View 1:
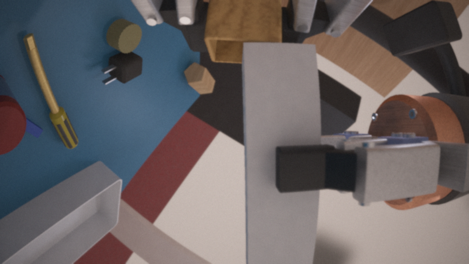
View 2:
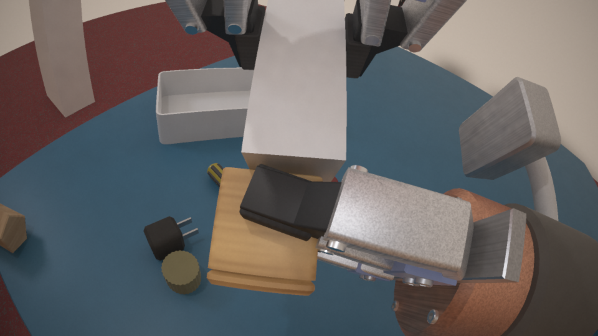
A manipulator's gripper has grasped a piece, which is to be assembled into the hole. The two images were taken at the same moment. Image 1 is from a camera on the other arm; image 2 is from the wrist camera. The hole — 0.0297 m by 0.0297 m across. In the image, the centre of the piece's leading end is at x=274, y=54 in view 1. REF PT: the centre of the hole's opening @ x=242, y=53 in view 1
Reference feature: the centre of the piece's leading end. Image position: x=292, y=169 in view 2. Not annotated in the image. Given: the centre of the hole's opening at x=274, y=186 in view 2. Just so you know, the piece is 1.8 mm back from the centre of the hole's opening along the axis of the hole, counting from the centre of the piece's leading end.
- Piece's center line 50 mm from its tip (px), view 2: x=302, y=49
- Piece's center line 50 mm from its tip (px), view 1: x=278, y=163
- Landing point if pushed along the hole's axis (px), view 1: x=274, y=50
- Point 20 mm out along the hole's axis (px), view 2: x=279, y=138
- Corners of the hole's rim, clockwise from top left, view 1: x=208, y=39, x=277, y=44, x=268, y=64, x=214, y=61
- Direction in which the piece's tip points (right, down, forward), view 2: [-0.07, 0.96, -0.26]
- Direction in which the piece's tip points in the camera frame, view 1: [-0.02, -1.00, -0.02]

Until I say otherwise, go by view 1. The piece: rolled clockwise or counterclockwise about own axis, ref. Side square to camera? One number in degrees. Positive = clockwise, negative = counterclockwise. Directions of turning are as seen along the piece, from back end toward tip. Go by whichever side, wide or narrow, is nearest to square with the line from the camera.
11
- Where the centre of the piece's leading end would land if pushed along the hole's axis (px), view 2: x=292, y=174
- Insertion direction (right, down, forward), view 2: [-0.09, 0.93, -0.35]

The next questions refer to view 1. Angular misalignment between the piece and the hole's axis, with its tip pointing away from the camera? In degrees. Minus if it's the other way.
-2

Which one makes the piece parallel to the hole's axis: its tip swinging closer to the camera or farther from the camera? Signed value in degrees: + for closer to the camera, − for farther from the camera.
-2

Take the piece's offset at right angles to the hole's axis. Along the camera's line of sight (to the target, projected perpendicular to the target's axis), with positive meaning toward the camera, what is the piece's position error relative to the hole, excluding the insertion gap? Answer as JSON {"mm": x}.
{"mm": 5.3}

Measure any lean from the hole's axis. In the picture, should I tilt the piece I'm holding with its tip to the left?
No

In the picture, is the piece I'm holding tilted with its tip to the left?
Yes

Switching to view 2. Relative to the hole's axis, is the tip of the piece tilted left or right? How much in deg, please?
Right, 2°

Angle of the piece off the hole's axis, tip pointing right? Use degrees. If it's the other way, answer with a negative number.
2
